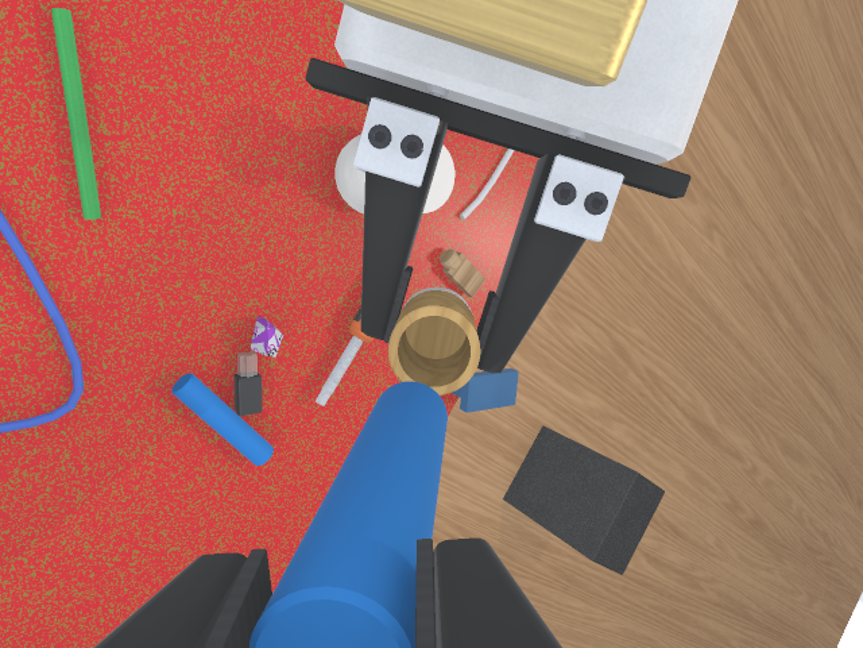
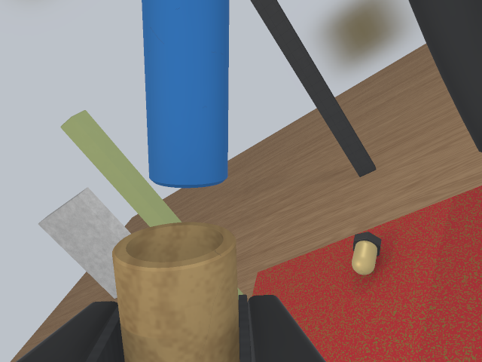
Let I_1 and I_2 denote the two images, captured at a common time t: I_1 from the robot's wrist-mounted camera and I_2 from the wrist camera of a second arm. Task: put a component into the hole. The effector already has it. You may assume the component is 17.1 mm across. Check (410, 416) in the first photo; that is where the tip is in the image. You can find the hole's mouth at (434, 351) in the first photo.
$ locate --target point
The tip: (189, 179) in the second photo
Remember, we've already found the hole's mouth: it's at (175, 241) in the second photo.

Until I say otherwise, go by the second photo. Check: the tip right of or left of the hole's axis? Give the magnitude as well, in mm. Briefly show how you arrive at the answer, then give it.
Tip at (189, 179), hole at (175, 241)
Gap along the axis ≈ 8.6 mm
Pushed straight in, it lands at (191, 216)
Its miss has a component of 17.3 px right
Scale that way ≈ 4.91 px/mm
Offset = 17.3 / 4.91 = 3.5 mm
Final answer: right, 3.5 mm
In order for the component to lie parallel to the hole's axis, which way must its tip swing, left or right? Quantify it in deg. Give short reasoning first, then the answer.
Tip at (189, 179)
30 mm back along its center line: (186, 35)
If it were straight, that would be at (179, 35)
The difference has a component of 7.0 px right
At about 4.98 px/mm, that's 7.0 / 4.98 = 1.4 mm
Its back end leans asin(1.4 / 30) = 3° that way, so its tip points left
Final answer: right, 3°
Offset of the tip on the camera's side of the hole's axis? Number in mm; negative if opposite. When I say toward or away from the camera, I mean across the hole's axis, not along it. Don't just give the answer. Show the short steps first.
The second photo: tip at (189, 179), hole at (175, 241)
The first photo: tip at (410, 416), hole at (434, 351)
Let g be the gap along the axis, d the offset away from the second photo's camera, and s the offset to the right in the second photo
s ≈ 3.5 mm
In the second photo it looks 13.1 mm out along the axis: 0.93 g + 0.36 d - 0.01 s = 13.1
In the first photo it looks 15.4 mm out along the axis: 0.23 g + 0.97 d - 0.05 s = 15.4
Solving: g = 8.7 mm, d = 14.0 mm
Final answer: -14.0
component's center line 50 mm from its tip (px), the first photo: (377, 518)
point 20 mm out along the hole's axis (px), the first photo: (432, 373)
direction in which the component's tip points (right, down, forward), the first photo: [0.07, -0.16, 0.98]
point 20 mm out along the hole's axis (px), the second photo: (167, 132)
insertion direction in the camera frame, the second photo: [0.03, 0.98, 0.21]
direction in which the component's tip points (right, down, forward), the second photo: [-0.02, 0.98, 0.22]
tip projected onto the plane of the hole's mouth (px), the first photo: (412, 404)
